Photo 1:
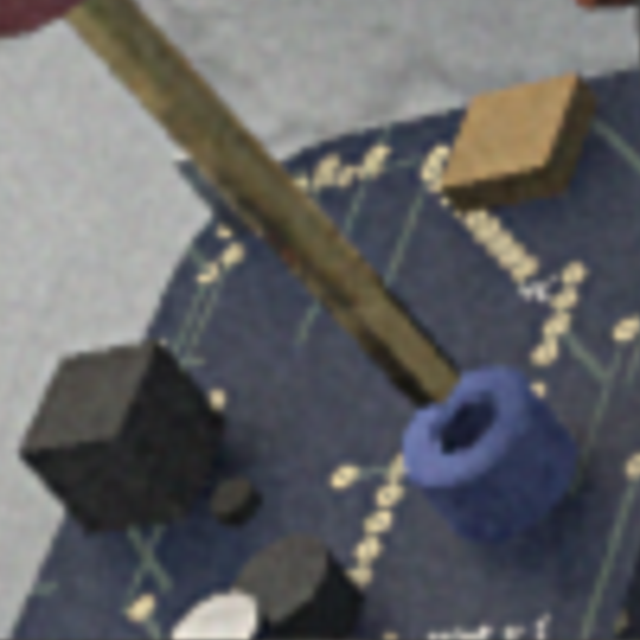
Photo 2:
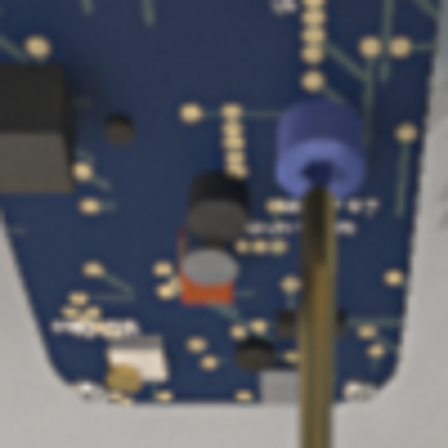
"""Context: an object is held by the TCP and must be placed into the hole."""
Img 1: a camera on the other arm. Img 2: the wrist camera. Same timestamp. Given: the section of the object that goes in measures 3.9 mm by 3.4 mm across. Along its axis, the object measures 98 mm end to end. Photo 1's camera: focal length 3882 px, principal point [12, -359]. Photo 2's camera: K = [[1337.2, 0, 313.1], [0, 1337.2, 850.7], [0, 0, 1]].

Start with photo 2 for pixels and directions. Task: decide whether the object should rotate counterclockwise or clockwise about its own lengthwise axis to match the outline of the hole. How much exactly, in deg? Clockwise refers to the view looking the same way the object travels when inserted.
Unclear from this view: somewhere between 20 degrees clockwise and 9 degrees counterclockwise. I'd look again from closer, or from another side.
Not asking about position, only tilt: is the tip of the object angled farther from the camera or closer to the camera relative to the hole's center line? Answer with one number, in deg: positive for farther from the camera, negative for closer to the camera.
-3
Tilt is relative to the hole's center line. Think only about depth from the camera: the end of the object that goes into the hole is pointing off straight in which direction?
Toward the camera
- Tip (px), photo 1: [437, 388]
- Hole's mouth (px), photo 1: [463, 422]
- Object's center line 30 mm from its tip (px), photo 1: [160, 78]
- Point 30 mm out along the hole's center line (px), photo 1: [200, 93]
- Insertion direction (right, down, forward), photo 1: [0.57, 0.73, 0.37]
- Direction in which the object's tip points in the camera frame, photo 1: [0.60, 0.69, 0.41]
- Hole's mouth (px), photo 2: [321, 175]
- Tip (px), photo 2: [317, 193]
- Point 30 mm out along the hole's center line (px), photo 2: [321, 417]
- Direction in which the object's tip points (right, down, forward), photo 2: [0.01, -0.99, 0.16]
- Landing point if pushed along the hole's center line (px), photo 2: [317, 172]
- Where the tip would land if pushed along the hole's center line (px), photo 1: [461, 417]
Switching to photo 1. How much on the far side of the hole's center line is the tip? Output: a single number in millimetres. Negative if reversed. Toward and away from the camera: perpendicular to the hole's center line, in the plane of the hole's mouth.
1
